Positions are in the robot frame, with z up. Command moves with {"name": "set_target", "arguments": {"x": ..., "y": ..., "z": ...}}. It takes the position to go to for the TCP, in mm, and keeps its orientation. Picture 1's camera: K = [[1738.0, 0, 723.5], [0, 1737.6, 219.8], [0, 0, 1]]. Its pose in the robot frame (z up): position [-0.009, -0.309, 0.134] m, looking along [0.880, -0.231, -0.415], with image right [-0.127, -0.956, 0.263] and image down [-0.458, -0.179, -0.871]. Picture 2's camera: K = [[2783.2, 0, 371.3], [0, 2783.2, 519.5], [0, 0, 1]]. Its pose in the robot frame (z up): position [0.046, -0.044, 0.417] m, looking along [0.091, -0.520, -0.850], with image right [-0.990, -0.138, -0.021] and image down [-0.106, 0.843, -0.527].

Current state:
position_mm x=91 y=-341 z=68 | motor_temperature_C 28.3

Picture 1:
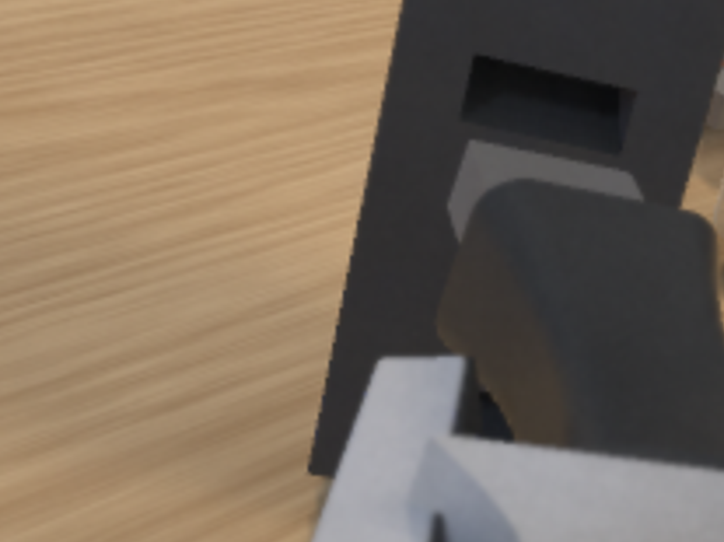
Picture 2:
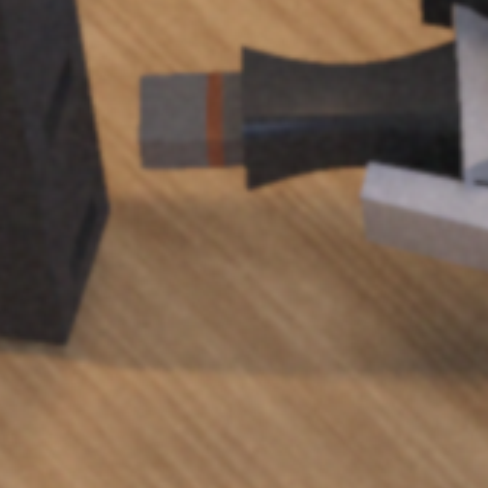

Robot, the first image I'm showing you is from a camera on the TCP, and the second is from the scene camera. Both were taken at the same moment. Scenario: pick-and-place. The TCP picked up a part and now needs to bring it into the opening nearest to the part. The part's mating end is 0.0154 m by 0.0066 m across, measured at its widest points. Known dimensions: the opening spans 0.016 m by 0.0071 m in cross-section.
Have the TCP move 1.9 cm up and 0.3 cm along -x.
{"name": "set_target", "arguments": {"x": 88, "y": -341, "z": 87}}
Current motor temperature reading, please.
28.3 C
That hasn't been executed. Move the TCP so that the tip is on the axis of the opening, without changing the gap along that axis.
{"name": "set_target", "arguments": {"x": 91, "y": -341, "z": 70}}
